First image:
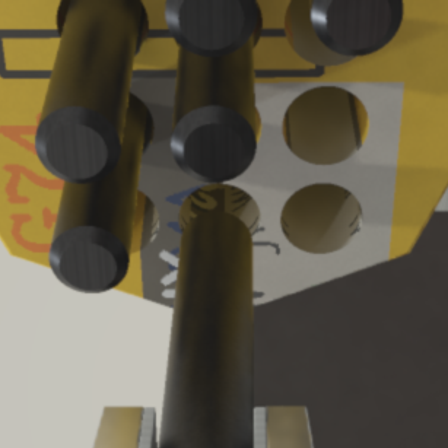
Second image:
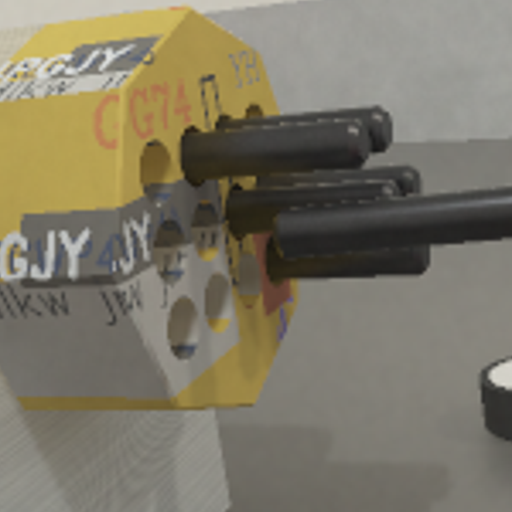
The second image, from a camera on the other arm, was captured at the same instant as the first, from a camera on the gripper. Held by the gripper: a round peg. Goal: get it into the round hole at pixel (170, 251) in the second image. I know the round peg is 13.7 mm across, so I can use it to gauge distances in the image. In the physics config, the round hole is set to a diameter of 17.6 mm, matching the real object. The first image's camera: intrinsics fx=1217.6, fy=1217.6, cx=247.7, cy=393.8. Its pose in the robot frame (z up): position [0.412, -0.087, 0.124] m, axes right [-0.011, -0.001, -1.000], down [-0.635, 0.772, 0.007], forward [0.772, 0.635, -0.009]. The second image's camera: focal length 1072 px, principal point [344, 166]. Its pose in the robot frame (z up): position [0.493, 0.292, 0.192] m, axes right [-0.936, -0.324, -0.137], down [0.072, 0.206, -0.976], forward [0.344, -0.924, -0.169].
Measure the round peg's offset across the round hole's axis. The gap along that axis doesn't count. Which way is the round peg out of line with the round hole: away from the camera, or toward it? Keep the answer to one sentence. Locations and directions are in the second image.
It is out of line away from the camera.
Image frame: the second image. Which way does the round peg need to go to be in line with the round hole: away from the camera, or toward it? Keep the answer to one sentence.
It needs to go toward the camera.
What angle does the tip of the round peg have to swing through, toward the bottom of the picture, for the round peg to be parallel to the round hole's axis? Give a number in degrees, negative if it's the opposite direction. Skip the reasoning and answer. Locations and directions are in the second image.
-2.4
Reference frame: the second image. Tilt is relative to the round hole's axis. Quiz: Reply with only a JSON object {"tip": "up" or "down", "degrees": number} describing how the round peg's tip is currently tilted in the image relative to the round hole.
{"tip": "down", "degrees": 2.4}
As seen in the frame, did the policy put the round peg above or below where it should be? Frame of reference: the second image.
Above
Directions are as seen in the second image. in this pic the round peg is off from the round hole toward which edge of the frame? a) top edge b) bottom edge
a
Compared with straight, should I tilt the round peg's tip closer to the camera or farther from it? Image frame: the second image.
Farther from the camera.
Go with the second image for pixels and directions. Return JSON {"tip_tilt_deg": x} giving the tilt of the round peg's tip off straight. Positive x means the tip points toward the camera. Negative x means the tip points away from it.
{"tip_tilt_deg": 6.6}
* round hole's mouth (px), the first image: [219, 219]
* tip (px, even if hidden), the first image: [216, 239]
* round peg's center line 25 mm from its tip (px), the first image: [213, 302]
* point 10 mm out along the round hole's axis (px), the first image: [219, 245]
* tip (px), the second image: [278, 234]
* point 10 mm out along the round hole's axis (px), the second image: [204, 250]
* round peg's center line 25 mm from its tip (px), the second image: [369, 225]
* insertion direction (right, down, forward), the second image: [-0.94, 0.07, 0.34]
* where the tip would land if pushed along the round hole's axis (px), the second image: [190, 239]
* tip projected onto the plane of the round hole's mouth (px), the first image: [217, 171]
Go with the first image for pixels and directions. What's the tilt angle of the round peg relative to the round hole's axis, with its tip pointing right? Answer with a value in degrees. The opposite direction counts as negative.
0.8
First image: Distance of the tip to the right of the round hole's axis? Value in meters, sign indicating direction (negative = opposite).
-0.001
